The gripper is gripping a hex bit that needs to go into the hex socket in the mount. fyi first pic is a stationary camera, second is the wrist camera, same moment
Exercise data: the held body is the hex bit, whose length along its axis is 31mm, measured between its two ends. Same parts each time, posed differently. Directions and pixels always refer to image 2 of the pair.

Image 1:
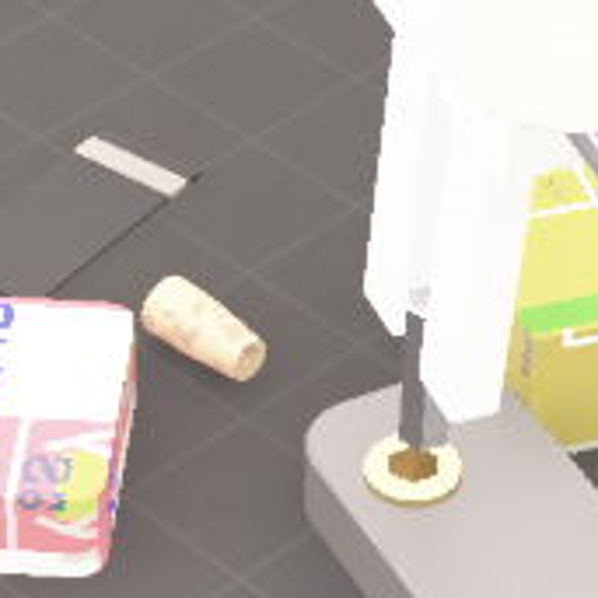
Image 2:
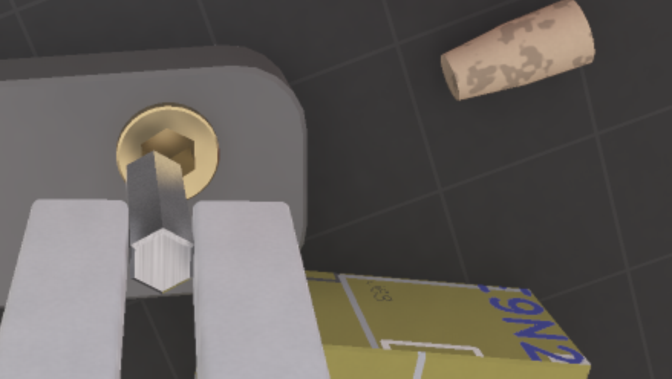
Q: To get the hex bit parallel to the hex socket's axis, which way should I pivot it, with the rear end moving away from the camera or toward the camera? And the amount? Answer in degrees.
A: 1 degree toward
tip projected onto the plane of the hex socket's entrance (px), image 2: (150, 159)
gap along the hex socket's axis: 8.8 mm

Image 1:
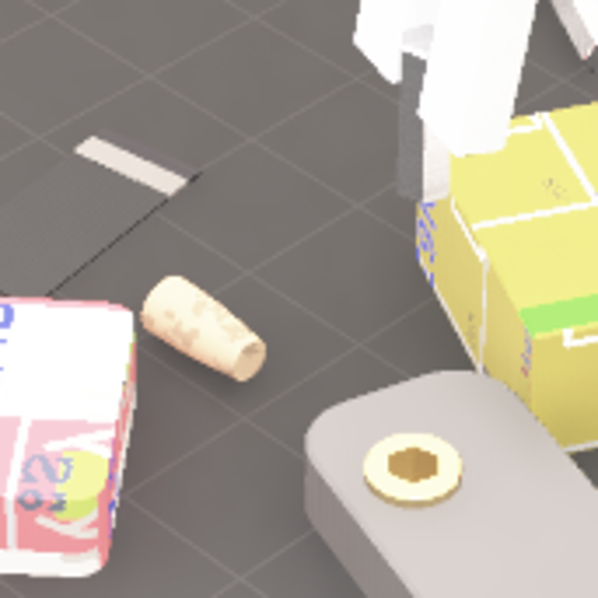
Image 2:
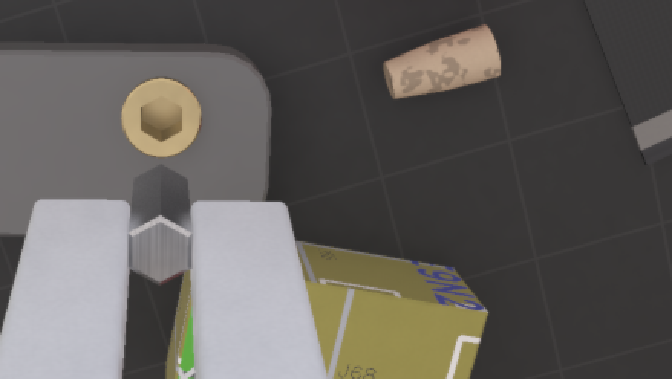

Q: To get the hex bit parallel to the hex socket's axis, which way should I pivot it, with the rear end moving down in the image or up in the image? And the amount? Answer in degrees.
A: 0 degrees
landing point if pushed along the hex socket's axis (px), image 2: (161, 119)
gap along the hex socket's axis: 61.0 mm

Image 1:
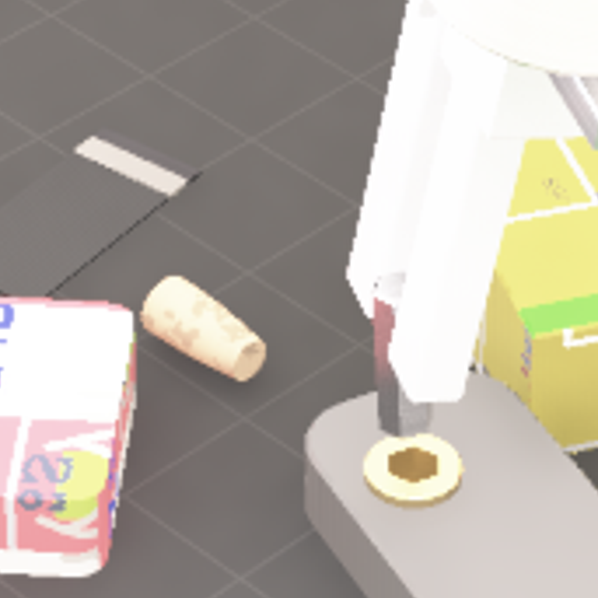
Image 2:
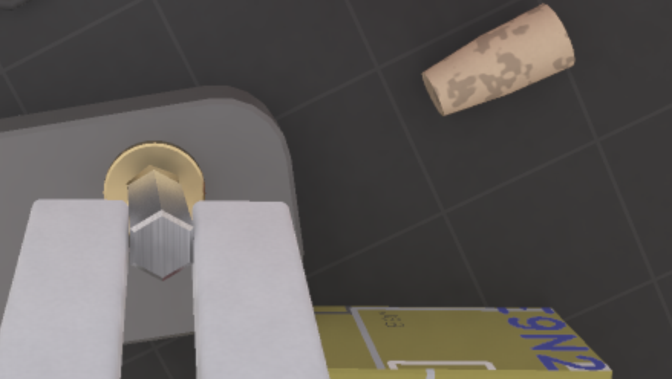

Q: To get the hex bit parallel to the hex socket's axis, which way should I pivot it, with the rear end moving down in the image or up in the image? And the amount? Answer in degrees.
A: 3 degrees down
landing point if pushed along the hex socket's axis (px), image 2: (154, 184)
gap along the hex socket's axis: 9.7 mm
